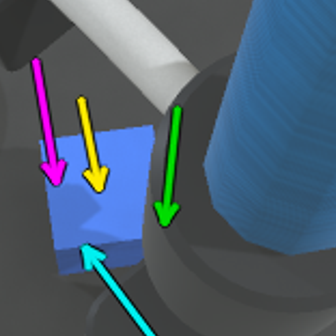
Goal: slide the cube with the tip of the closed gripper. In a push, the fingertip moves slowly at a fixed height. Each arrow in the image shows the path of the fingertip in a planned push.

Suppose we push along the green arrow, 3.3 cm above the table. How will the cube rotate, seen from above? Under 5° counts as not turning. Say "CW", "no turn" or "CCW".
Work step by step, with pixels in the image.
The push goes from (177, 109) to (164, 222).
In the image, it goes mostly down.
The center of mass is at (104, 203). Projected to the push's height, it's at (104, 196).
The push's line passes right of the center of mass.
Pushing down, right of the center of mass, turns it clockwise.
Answer: CW
